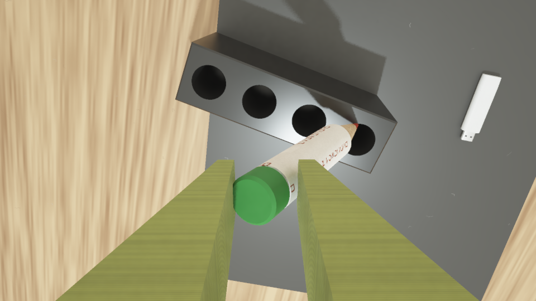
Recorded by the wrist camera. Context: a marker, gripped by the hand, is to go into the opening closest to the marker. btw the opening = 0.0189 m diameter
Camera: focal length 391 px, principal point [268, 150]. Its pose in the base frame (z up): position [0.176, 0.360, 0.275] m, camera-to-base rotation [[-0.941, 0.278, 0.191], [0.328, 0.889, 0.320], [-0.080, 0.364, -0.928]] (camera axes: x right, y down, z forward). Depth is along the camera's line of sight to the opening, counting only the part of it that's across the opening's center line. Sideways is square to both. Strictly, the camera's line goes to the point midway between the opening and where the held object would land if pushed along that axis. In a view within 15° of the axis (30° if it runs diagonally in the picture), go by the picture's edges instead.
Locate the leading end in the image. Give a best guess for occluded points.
[356, 124]
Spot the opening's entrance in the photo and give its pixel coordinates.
[357, 140]
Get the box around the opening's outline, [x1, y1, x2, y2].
[340, 123, 375, 155]
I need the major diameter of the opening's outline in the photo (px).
35 px
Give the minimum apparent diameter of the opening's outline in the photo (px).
32 px
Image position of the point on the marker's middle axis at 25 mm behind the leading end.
[342, 135]
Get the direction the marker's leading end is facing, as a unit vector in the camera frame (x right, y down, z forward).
[0.47, -0.26, 0.84]
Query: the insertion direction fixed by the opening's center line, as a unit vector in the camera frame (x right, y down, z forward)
[0.08, -0.36, 0.93]
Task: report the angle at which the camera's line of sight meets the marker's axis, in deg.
20 degrees
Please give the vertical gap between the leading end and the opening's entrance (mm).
0.5 mm
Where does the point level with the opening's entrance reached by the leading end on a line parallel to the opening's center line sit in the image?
[356, 124]
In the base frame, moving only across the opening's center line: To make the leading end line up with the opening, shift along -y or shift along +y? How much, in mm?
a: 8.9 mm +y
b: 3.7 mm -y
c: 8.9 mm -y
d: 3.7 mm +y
a
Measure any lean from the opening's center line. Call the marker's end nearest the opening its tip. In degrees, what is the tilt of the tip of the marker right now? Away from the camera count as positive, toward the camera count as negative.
+14°
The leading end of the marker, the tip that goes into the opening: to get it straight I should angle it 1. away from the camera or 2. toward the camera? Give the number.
2
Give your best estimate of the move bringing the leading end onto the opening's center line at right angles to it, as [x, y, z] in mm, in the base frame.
[1.7, 8.9, 0.0]
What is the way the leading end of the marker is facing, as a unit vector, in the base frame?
[-0.36, 0.19, -0.91]
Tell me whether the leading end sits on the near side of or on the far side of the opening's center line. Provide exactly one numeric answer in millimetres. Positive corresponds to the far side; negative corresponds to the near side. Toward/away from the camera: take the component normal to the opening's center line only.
-8.7
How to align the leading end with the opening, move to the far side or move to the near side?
Far side
